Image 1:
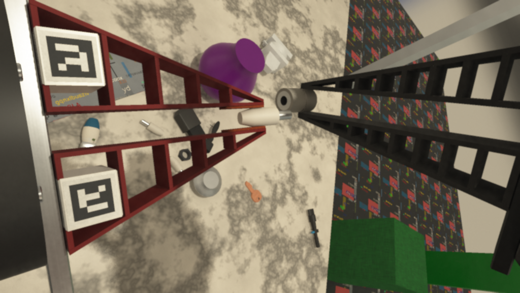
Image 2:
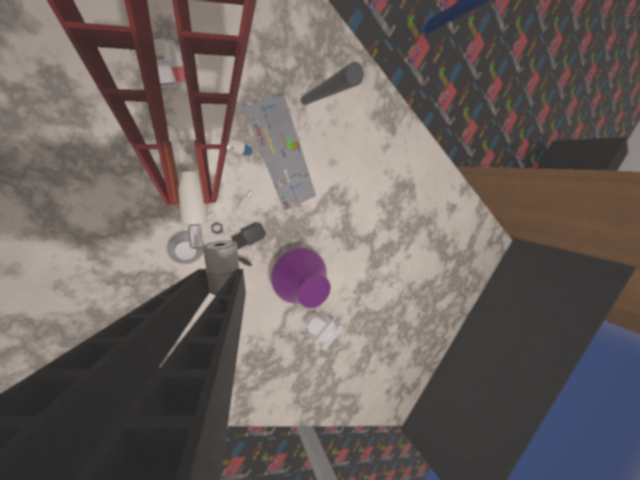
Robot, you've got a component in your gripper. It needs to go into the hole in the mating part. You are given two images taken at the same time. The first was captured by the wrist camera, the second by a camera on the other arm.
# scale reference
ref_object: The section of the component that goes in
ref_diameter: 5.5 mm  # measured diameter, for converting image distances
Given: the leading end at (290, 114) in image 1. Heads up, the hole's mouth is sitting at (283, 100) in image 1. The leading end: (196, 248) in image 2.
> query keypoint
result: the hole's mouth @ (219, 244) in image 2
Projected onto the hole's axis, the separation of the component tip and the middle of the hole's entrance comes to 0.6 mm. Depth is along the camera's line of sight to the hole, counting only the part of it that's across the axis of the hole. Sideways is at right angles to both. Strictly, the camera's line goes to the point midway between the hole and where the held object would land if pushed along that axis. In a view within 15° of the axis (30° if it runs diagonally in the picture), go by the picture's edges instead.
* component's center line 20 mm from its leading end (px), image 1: (261, 116)
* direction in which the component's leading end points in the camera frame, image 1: [0.88, -0.11, 0.46]
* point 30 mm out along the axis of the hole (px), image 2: (211, 180)
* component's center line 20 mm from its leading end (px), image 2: (193, 203)
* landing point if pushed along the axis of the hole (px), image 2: (196, 249)
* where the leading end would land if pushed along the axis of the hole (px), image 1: (291, 114)

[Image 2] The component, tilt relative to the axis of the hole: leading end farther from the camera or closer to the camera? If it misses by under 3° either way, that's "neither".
closer

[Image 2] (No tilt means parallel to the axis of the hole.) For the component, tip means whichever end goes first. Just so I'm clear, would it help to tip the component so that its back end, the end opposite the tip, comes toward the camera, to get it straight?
Yes

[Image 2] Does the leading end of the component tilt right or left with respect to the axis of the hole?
left

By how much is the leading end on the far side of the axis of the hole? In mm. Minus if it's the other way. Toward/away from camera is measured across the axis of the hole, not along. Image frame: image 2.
-3

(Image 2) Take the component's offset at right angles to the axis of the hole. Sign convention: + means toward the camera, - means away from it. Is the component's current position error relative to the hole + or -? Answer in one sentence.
The error is +.
